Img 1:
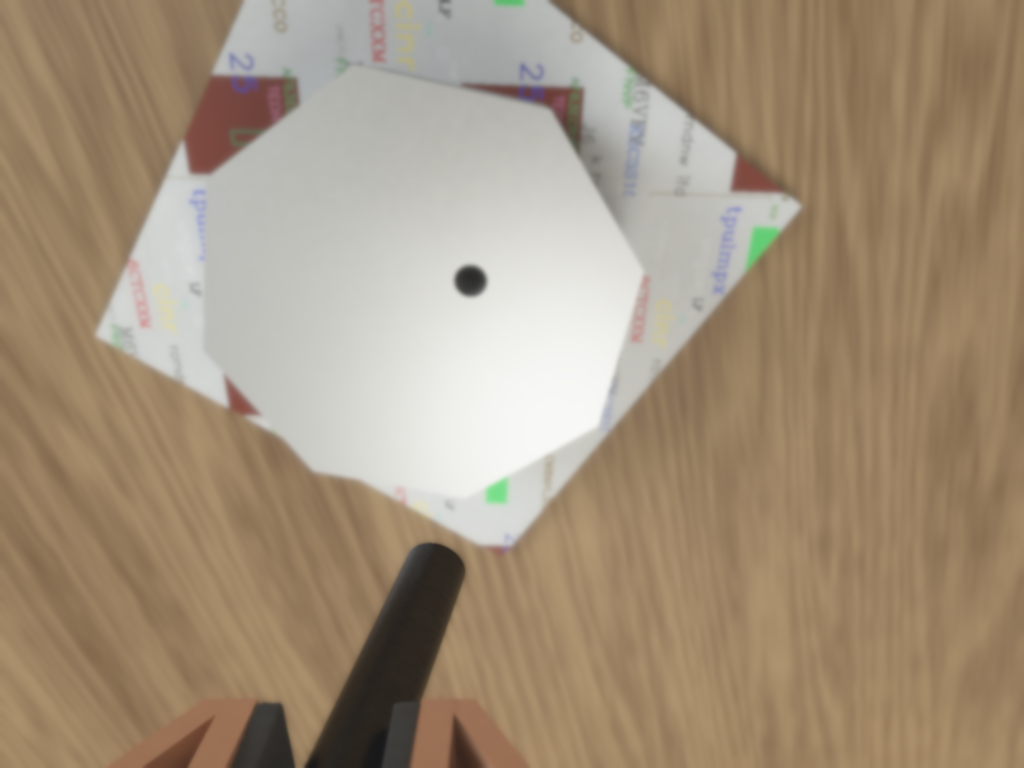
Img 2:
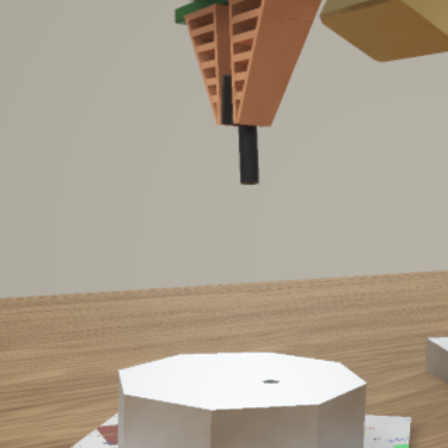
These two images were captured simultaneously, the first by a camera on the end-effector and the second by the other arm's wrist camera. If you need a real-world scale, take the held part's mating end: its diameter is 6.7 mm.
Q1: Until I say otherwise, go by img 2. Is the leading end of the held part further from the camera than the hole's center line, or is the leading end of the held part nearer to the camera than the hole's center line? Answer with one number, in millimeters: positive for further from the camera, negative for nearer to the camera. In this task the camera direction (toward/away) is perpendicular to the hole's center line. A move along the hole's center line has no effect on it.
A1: -4.5

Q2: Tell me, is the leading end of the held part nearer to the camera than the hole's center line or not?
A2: yes

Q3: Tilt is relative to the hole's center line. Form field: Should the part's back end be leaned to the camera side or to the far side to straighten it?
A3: The back end should be leaned 9° to the camera side.

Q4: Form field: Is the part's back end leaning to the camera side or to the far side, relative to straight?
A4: The back end leans 9° to the far side.

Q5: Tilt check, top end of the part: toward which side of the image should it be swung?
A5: Right

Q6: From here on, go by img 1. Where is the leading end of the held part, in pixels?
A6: (435, 567)

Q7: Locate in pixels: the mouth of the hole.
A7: (470, 281)

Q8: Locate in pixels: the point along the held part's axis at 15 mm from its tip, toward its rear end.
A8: (387, 682)

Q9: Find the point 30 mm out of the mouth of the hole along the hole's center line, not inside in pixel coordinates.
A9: (459, 332)

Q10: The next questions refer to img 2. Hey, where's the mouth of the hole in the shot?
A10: (271, 381)

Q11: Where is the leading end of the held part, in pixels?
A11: (249, 183)

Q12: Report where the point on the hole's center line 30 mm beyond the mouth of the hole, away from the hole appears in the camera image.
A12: (273, 302)

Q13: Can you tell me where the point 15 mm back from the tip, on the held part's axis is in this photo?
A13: (248, 142)

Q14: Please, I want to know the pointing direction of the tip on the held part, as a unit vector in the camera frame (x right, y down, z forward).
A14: [0.05, 1.00, -0.05]

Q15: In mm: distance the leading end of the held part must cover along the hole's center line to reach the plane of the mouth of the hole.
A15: 73.5 mm

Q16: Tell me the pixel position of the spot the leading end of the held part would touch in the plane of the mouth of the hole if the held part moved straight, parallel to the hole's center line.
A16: (243, 384)

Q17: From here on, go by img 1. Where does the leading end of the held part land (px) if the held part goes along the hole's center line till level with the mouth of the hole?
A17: (472, 331)

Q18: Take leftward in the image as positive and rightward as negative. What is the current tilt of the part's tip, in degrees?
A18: -10°

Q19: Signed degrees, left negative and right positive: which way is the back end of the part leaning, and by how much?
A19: -10°
